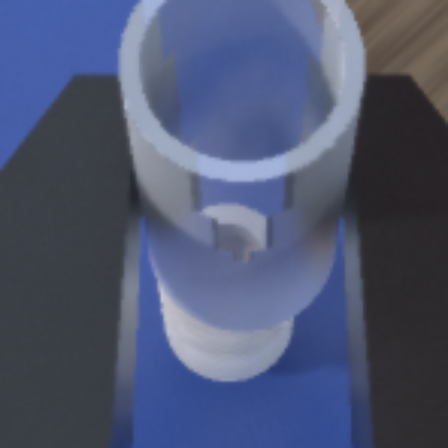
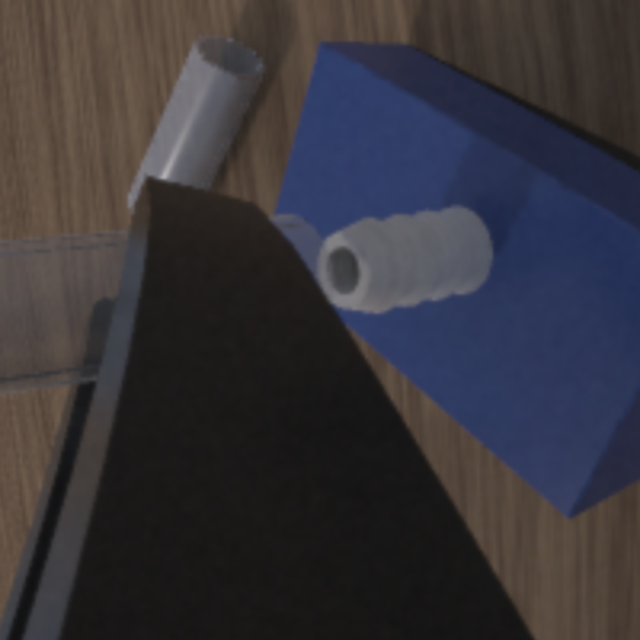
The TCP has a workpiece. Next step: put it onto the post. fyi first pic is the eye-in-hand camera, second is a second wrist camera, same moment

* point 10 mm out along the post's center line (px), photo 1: [226, 230]
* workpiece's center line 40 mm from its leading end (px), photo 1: [242, 94]
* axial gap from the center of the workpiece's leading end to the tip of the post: 10.3 mm
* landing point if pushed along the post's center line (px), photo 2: [350, 268]
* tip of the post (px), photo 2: [342, 270]
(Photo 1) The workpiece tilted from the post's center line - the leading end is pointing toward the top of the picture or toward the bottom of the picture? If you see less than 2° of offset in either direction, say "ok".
ok
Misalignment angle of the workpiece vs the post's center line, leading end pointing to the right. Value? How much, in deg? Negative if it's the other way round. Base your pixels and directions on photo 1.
0.0
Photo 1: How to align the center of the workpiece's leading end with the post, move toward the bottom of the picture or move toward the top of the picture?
up
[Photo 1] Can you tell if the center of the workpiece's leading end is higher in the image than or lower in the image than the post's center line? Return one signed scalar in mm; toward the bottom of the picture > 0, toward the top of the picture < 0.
0.9
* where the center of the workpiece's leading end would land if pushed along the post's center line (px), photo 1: [242, 268]
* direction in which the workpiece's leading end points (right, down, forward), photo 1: [0.00, 0.35, 0.94]
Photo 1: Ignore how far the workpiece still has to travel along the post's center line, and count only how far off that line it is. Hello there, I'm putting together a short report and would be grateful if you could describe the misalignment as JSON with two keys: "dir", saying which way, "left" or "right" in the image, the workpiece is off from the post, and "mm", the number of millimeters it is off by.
{"dir": "right", "mm": 1.4}
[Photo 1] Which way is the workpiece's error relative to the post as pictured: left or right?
Right
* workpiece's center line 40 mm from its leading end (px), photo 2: [11, 316]
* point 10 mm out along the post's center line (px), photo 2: [287, 279]
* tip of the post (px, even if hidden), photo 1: [227, 258]
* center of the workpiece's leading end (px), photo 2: [293, 277]
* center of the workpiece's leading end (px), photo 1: [242, 239]
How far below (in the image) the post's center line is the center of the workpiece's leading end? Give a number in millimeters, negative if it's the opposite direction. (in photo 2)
-0.1
